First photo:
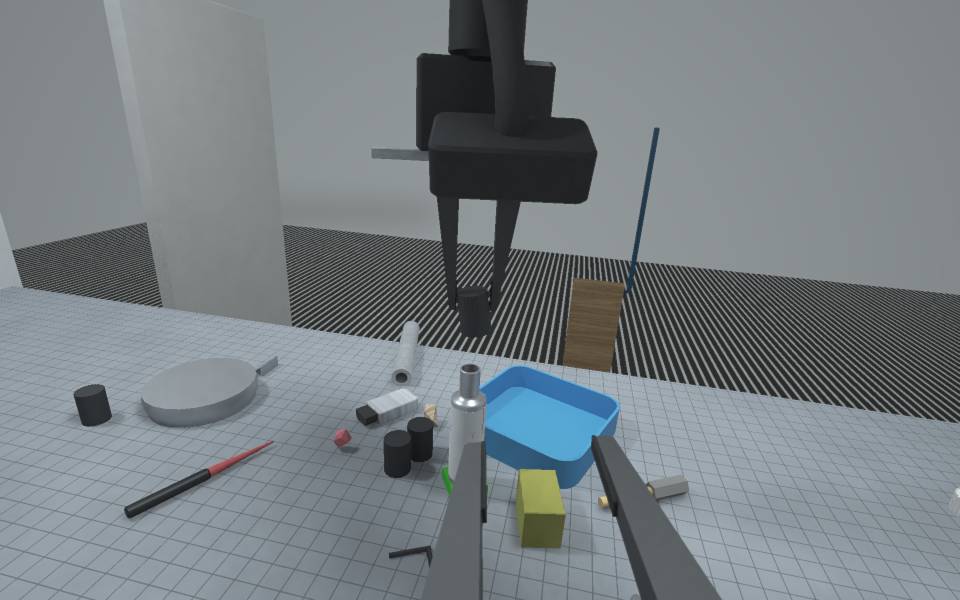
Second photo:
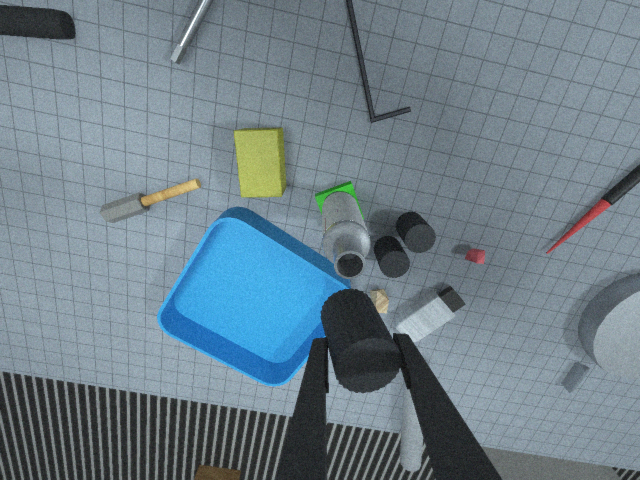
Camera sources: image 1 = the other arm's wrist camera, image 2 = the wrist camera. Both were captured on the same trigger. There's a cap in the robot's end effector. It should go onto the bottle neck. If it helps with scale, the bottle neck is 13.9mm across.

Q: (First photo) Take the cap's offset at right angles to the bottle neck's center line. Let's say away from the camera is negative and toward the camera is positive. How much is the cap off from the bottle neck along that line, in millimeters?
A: -7.7 mm
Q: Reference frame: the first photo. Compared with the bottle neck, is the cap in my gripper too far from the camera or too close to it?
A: It's too far from the camera.
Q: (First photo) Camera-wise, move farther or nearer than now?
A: Nearer
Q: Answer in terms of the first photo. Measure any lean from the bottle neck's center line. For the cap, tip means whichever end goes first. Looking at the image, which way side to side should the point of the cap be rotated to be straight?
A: Left
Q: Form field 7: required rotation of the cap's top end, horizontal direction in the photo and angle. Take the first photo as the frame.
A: Right, 9°
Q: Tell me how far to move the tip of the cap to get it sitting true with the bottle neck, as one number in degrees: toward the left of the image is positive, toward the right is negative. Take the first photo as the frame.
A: 9°
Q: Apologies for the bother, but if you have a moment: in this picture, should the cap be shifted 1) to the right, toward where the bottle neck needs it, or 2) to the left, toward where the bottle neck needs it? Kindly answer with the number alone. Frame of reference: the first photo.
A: 2
